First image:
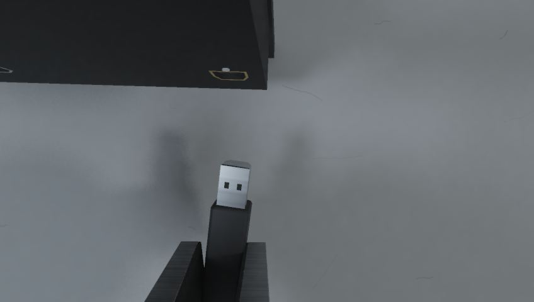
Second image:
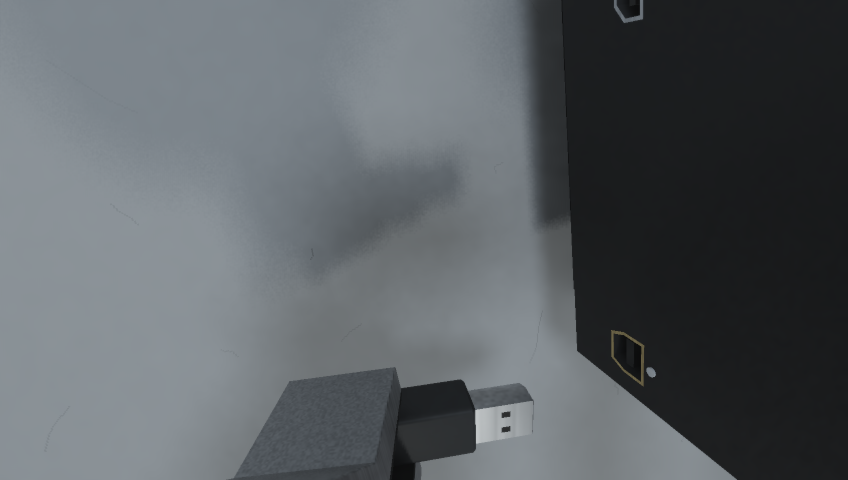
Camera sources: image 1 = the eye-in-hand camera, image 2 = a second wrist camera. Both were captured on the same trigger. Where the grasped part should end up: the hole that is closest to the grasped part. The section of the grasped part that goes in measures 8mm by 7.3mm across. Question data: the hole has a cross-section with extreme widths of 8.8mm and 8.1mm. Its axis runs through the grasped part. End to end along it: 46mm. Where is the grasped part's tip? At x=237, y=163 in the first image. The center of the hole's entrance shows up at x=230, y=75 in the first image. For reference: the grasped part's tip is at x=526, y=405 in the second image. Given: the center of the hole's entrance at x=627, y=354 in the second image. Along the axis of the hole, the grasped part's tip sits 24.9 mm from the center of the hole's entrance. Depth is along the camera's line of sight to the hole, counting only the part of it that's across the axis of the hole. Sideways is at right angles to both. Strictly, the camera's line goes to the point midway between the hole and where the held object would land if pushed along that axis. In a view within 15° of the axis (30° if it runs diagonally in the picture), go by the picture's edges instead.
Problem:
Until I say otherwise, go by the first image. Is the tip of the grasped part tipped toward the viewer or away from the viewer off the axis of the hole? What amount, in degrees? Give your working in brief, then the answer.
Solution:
If it were straight, the grasped part would be seen about 93° from end-on
It's seen about 103° from end-on
Its tail end leans 103 - 93 = 10° away from the viewer, so its tip points toward the viewer
So: toward, 10 degrees
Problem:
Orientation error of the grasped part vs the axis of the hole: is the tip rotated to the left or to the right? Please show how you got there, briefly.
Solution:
Tip at x=237, y=163
30 mm back along its center line: x=225, y=259
If it were straight, that would be at x=233, y=268
The difference has a component of 7.9 px to the left
At about 3.43 px/mm, that's 7.9 / 3.43 = 2.3 mm
Its tail end leans asin(2.3 / 30) = 4° that way, so its tip points to the right
So: right
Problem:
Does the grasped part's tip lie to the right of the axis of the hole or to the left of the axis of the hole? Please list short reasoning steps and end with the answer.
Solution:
Tip at x=237, y=163, hole at x=230, y=75
Gap along the axis ≈ 24.9 mm
Pushed straight in, it lands at x=240, y=76
Its miss has a component of 10.4 px to the right
Scale that way ≈ 3.54 px/mm
Offset = 10.4 / 3.54 = 2.9 mm
So: right
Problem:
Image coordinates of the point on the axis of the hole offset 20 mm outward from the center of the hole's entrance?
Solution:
x=227, y=146
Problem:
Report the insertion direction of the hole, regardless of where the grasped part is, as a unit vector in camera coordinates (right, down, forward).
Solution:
[0.04, -1.00, -0.01]
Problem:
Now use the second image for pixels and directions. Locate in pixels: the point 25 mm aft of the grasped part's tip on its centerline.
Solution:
x=404, y=424
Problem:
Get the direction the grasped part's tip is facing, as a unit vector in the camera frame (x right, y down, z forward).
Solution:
[0.98, -0.10, 0.14]
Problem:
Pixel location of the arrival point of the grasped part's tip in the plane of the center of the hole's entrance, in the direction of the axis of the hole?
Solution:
x=626, y=365
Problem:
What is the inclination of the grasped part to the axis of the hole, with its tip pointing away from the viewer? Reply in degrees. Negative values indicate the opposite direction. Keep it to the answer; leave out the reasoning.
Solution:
-2
